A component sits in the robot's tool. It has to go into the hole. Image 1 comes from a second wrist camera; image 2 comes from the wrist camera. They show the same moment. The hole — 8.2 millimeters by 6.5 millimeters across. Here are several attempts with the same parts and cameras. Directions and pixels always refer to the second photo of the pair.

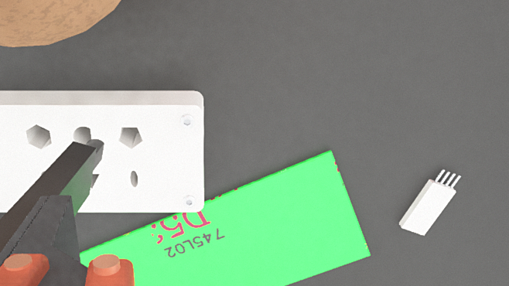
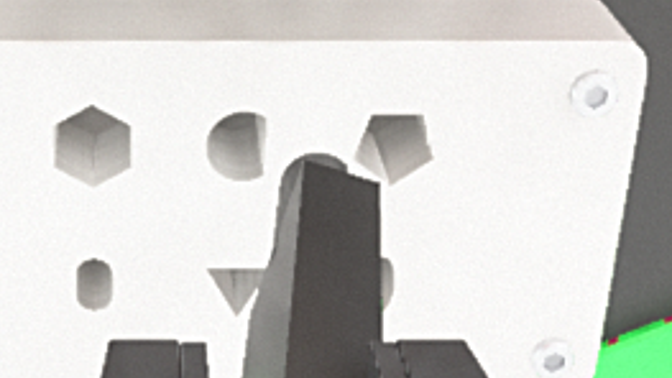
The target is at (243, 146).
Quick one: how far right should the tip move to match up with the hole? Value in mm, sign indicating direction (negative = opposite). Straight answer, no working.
-6.8

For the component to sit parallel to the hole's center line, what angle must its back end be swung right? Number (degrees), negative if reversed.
7

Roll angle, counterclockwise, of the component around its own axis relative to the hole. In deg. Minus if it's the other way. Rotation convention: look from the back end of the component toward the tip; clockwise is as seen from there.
-15
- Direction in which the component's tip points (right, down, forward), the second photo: [0.13, -0.51, 0.85]

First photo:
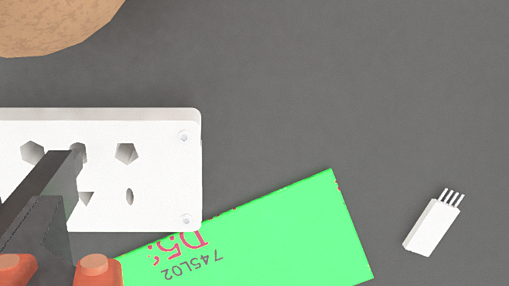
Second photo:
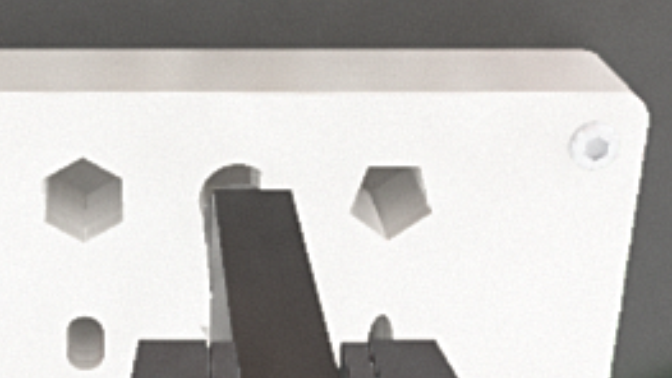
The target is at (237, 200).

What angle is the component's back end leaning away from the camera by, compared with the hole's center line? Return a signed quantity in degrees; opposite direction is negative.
0

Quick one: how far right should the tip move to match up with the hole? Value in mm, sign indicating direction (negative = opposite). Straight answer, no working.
0.0

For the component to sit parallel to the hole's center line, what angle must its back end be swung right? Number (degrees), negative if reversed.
0

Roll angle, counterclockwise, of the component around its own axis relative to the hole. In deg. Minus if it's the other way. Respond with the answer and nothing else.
0
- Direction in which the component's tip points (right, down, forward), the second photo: [0.00, -0.45, 0.89]

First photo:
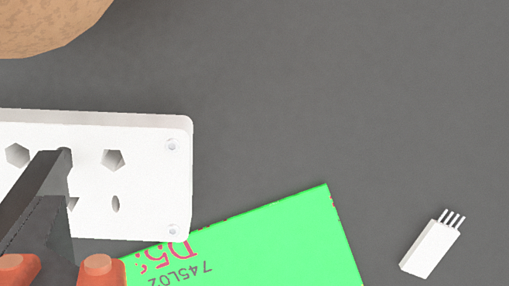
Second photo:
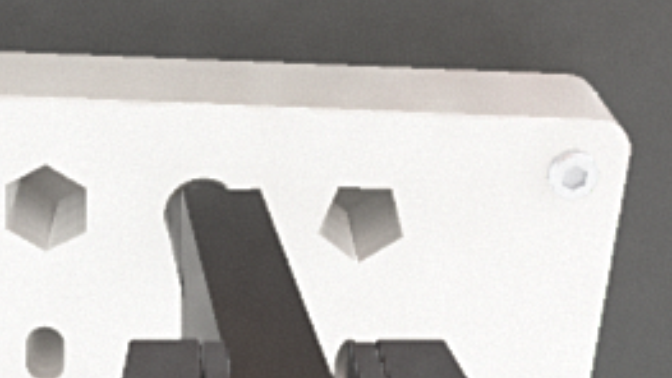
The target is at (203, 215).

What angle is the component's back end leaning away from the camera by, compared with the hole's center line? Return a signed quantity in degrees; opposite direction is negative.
0

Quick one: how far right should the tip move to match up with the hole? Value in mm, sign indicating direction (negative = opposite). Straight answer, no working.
0.0

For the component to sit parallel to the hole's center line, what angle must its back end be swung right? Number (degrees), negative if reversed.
-6

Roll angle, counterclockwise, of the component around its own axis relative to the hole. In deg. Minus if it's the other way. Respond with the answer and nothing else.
2
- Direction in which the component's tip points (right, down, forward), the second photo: [-0.06, -0.45, 0.89]
